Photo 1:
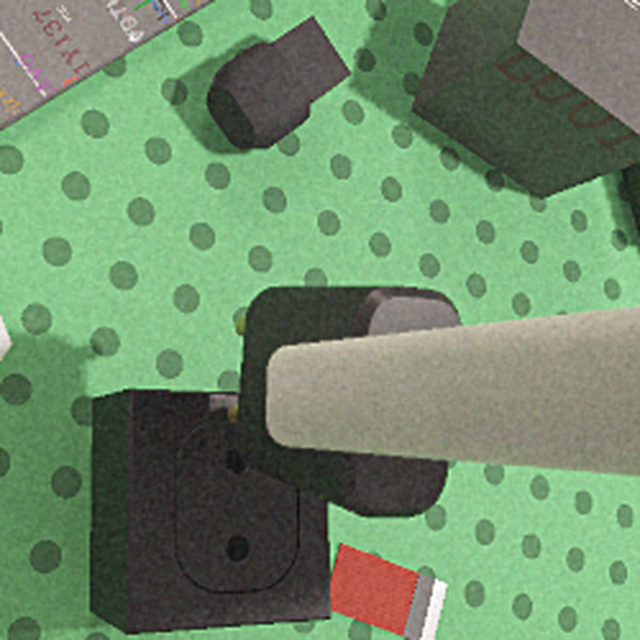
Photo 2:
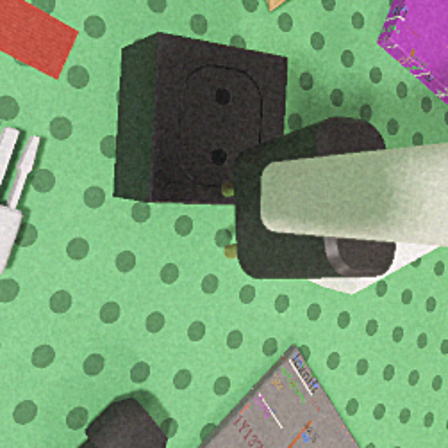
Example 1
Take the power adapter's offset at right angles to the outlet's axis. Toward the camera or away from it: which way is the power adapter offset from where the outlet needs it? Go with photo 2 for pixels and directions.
Away

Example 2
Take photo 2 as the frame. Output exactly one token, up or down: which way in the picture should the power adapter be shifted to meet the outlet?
up

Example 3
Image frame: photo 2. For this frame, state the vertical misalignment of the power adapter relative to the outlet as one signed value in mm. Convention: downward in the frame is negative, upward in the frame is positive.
-29.0 mm

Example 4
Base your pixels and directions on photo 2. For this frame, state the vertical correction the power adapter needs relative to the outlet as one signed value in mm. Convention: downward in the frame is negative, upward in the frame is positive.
+29.0 mm

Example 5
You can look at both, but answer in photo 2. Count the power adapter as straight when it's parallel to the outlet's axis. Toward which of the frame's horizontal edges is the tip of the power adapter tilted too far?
Toward the bottom edge
